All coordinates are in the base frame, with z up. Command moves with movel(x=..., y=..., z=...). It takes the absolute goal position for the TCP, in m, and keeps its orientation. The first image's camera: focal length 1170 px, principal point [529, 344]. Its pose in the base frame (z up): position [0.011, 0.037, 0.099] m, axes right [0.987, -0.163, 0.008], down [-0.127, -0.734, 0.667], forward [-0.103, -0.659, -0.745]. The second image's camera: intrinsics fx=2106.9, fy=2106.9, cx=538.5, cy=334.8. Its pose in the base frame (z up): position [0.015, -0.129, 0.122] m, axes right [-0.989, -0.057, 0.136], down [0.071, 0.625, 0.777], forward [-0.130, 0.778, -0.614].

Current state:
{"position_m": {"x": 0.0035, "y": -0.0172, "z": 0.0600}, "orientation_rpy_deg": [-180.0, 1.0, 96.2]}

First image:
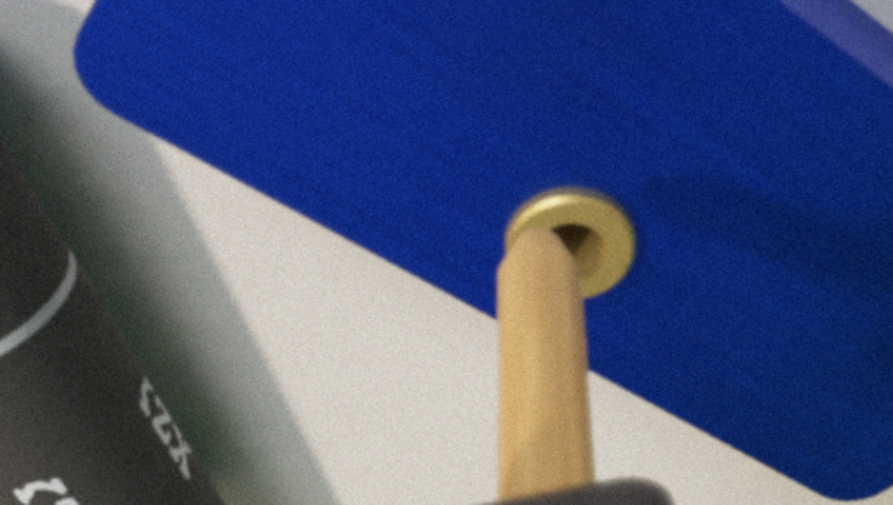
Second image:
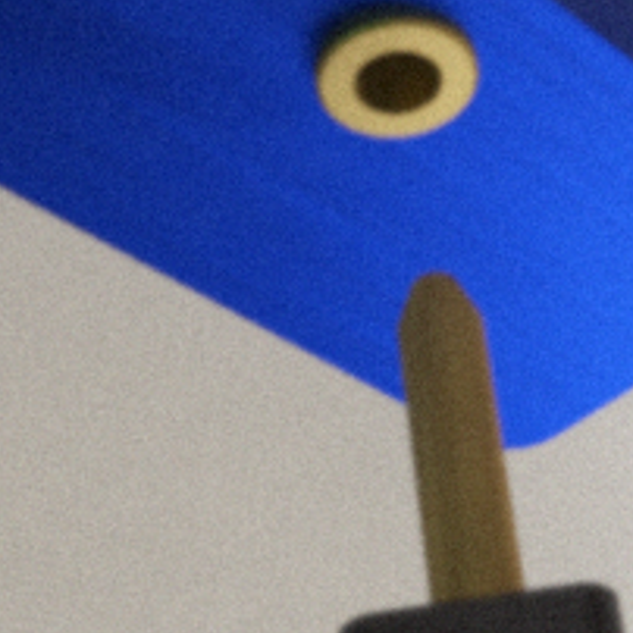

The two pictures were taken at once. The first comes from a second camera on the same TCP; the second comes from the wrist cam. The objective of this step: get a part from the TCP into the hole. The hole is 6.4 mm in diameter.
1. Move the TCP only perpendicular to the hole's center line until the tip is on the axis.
movel(x=0.0051, y=-0.0265, z=0.0600)
